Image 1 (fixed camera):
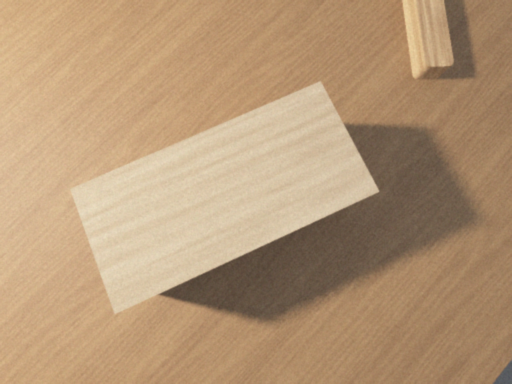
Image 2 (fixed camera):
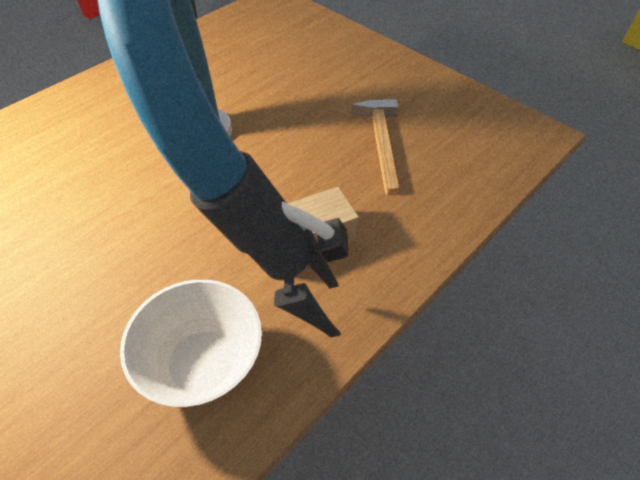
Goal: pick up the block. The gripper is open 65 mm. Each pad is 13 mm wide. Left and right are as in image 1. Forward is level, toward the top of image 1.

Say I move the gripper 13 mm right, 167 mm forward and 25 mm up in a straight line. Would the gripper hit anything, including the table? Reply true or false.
true
